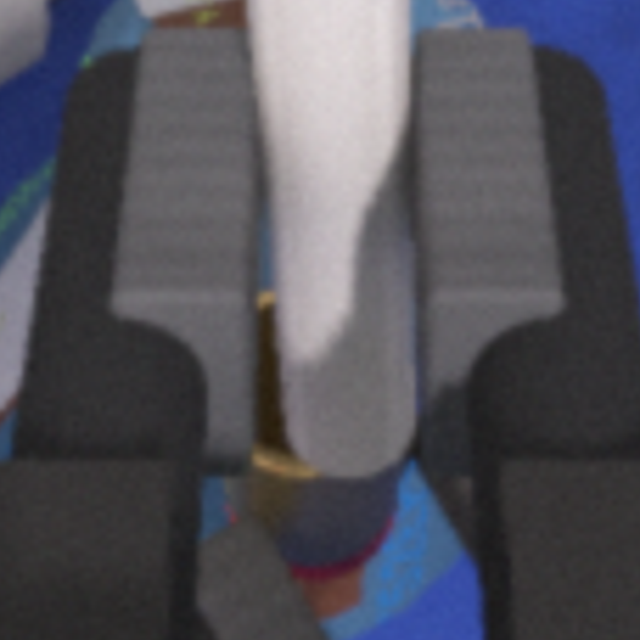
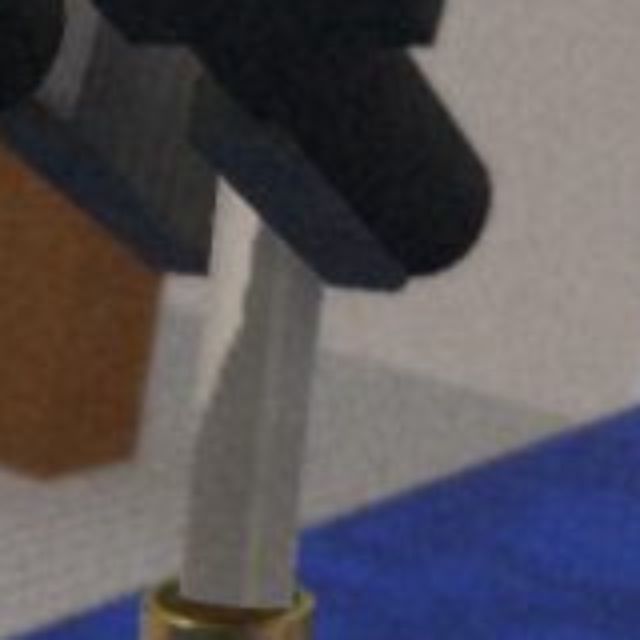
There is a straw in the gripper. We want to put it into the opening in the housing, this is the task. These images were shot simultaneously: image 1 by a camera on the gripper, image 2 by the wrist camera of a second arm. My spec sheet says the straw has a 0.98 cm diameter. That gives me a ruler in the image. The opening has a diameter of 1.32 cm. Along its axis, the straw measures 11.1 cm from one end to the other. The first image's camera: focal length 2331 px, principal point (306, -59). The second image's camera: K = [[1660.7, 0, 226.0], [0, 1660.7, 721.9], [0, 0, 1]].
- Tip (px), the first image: (350, 419)
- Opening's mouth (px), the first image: (308, 374)
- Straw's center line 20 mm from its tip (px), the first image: (342, 274)
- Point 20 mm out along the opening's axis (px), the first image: (304, 289)
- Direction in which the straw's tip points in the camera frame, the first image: [0.04, 0.66, 0.75]
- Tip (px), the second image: (234, 600)
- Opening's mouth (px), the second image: (226, 596)
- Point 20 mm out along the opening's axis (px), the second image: (226, 373)
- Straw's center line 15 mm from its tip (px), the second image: (252, 426)
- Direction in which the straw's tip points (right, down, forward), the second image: [-0.10, 0.98, 0.17]
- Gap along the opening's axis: 1.3 mm
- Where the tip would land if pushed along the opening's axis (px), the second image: (234, 614)
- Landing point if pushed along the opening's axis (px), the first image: (350, 424)
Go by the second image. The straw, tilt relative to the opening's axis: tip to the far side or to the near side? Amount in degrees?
13° to the near side
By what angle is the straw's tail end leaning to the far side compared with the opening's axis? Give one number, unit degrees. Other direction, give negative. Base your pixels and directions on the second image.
+13
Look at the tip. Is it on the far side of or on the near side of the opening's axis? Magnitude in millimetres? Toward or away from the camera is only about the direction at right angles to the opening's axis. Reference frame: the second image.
5.0 mm to the near side
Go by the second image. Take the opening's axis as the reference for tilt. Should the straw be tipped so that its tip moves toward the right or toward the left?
Its tip should move toward the right.
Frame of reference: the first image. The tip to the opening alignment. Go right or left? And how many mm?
3.2 mm left
